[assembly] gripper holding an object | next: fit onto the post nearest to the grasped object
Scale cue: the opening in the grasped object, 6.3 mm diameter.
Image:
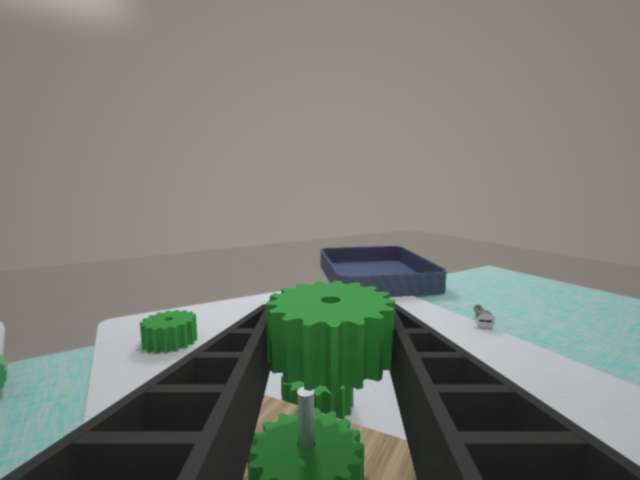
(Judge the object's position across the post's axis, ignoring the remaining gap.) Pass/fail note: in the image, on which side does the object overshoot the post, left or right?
Right
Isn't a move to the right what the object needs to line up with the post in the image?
No
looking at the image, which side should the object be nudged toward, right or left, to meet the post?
left
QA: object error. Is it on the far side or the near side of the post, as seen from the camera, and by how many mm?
Near side, 4 mm
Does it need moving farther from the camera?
Yes.
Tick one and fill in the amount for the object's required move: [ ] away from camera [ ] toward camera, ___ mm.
Away from camera, 4 mm
